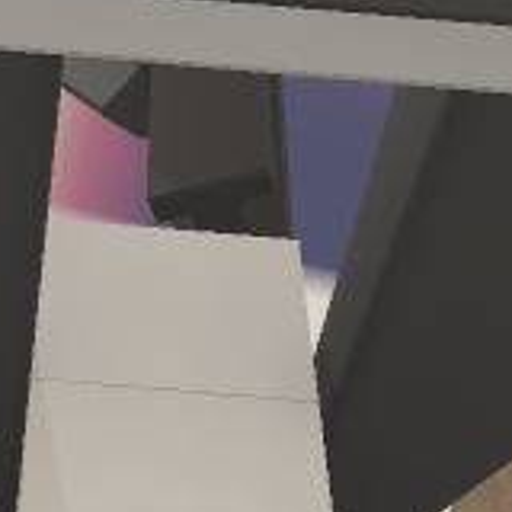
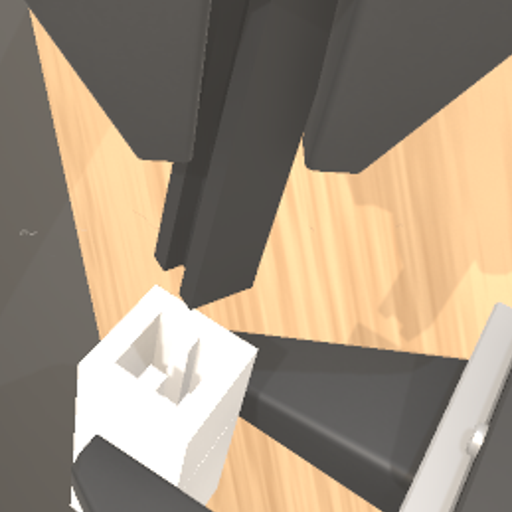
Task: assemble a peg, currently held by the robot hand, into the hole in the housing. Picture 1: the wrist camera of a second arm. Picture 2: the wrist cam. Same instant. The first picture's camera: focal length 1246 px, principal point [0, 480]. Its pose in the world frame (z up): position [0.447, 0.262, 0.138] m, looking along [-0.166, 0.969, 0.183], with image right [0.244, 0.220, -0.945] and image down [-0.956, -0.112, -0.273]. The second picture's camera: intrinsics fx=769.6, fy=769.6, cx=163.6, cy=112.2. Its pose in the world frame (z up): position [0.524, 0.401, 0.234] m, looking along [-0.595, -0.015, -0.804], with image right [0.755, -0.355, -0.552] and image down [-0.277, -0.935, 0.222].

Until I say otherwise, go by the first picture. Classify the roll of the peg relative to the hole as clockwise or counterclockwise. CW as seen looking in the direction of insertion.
Clockwise
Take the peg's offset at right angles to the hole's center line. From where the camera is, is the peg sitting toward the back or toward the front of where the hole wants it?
back
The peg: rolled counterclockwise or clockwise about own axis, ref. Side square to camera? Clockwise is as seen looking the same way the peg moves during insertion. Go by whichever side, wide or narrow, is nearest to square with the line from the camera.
Clockwise
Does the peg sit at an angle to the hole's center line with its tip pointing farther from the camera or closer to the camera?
Farther
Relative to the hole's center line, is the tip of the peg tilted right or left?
Left
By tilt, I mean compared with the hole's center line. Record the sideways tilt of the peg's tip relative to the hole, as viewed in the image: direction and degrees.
Left, 2°
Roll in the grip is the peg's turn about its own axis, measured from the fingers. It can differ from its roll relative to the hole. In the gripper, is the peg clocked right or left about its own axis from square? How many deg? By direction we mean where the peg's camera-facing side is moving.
31 degrees right
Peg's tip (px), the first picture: [221, 231]
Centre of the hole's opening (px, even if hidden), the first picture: [150, 318]
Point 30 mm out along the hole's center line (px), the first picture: [148, 103]
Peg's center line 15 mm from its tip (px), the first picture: [219, 125]
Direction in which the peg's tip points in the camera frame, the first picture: [-0.09, 0.80, -0.60]
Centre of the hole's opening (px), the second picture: [170, 355]
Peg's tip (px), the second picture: [201, 273]
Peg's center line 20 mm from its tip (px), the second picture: [228, 174]
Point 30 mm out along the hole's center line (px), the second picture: [195, 215]
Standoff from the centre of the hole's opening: 12 mm
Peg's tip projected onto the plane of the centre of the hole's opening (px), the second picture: [191, 325]
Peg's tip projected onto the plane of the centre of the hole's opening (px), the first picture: [228, 329]
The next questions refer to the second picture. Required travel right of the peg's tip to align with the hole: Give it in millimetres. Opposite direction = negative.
-2
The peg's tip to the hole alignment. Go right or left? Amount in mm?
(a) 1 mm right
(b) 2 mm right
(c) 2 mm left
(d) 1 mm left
c
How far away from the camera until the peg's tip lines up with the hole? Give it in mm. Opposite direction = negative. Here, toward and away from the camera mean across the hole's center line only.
-6
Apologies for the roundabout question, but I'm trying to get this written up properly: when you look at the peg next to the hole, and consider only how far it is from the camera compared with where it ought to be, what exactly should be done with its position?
Move it closer to the camera
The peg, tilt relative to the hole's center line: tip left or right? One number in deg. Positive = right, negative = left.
-2
